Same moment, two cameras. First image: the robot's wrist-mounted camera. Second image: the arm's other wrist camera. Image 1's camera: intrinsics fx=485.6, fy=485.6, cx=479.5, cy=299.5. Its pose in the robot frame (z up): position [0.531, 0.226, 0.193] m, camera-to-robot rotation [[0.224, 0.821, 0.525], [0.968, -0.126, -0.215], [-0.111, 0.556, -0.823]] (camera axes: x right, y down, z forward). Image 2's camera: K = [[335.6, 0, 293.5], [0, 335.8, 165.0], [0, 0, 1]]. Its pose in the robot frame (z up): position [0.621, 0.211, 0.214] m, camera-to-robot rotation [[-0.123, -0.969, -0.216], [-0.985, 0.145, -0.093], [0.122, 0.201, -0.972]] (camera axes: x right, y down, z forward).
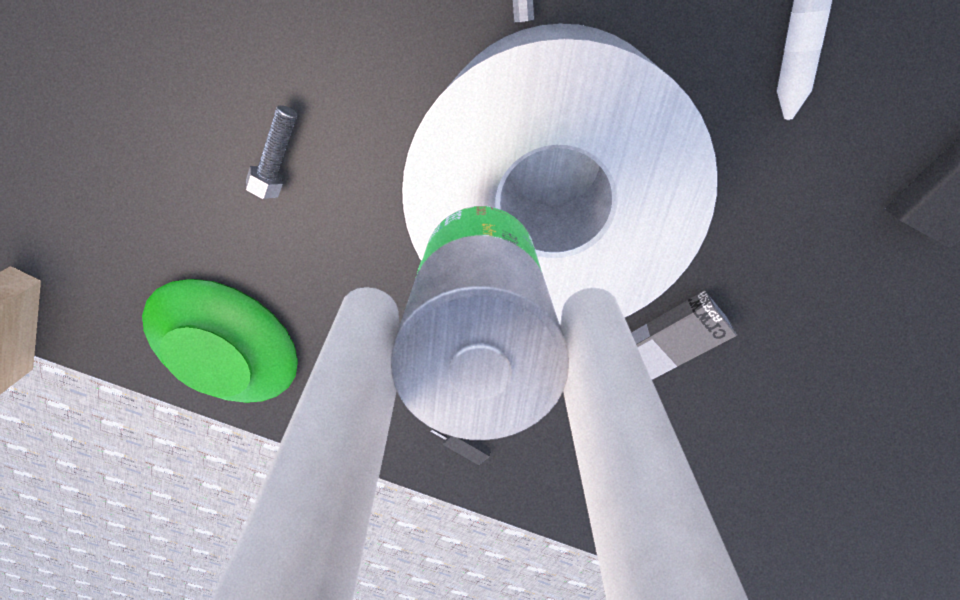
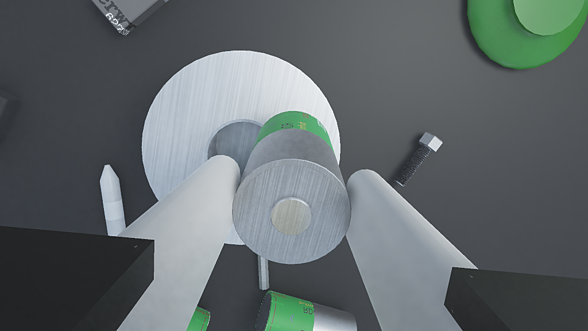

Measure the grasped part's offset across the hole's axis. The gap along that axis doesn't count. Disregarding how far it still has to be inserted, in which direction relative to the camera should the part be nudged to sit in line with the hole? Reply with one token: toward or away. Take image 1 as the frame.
toward

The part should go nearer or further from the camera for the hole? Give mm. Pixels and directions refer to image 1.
Nearer, 11 mm.

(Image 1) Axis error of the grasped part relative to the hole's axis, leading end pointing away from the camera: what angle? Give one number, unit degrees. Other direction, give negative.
+10

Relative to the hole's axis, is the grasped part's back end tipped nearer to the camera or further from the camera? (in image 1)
Nearer
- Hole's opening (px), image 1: x=555, y=205
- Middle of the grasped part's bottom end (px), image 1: x=480, y=260
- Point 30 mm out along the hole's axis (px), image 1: x=557, y=249
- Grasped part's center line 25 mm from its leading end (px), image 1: x=480, y=293
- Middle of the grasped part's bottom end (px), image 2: x=293, y=147
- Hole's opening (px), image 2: x=243, y=157
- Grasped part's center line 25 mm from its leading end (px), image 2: x=292, y=167
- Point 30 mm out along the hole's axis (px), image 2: x=241, y=170
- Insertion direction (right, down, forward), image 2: [-0.12, -0.20, 0.97]
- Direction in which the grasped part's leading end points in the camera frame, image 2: [0.01, -0.36, 0.93]
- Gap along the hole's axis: 20 mm
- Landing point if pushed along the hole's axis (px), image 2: x=288, y=141
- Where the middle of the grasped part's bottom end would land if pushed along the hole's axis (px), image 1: x=486, y=230

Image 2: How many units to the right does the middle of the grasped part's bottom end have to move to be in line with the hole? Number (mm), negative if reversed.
-23
